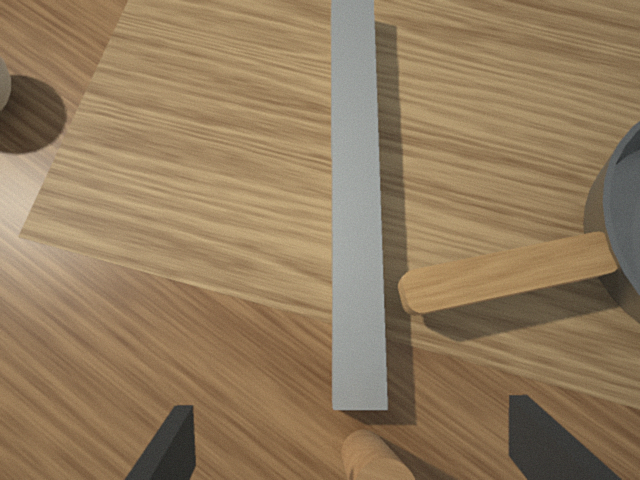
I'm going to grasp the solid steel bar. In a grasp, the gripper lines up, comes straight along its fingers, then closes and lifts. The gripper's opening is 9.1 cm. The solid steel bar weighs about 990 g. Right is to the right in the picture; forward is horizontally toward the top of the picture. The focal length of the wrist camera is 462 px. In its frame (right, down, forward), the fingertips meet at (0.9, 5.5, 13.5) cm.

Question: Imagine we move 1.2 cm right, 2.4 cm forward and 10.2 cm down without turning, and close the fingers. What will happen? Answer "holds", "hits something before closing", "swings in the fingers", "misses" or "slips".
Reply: swings in the fingers
